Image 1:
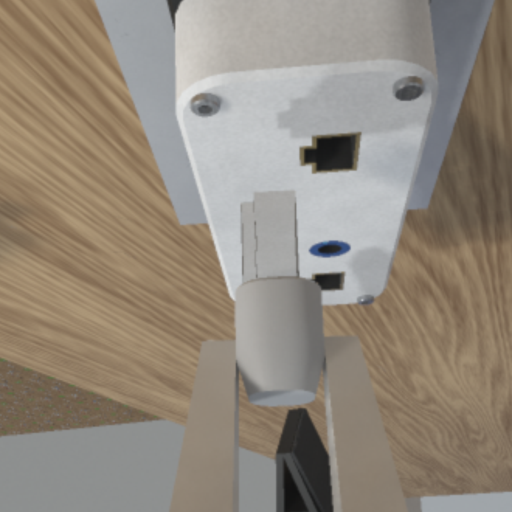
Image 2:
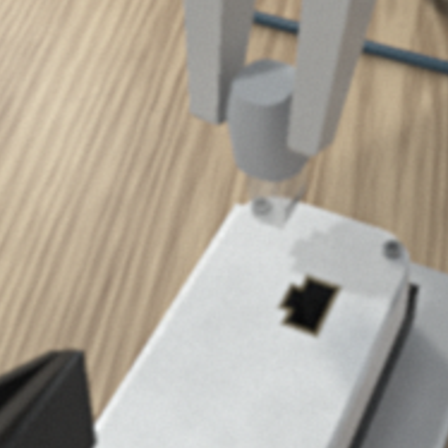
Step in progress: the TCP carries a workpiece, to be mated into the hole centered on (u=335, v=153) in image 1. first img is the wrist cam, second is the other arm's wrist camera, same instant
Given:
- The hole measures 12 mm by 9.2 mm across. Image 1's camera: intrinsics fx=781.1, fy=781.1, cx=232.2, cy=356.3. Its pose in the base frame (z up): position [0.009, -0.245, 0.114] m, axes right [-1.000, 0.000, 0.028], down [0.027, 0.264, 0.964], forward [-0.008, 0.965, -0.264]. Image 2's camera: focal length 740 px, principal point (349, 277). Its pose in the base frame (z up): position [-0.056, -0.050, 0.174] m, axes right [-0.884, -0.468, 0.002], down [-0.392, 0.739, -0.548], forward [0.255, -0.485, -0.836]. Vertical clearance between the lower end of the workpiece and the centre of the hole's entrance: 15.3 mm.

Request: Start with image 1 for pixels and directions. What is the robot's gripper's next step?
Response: Move the workpiece 10.9 mm to the right and 11.5 mm away from the viewer. Then guide it straight in.
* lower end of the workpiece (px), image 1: (274, 206)
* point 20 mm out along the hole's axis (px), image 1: (342, 255)
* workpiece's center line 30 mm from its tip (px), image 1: (281, 383)
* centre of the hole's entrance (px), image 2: (311, 305)
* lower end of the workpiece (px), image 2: (281, 204)
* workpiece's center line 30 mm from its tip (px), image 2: (267, 91)
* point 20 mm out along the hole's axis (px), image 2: (307, 250)
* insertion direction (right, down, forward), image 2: [0.00, 0.55, 0.84]
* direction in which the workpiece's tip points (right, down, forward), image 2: [0.00, 0.56, 0.83]
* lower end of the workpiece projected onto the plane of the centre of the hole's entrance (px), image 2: (286, 248)
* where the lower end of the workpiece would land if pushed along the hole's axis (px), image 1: (271, 124)
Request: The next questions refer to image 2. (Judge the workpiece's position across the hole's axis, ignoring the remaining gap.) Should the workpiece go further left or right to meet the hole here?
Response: right
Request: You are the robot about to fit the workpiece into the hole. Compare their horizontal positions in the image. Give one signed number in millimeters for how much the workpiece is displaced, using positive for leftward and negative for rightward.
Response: +4.2 mm
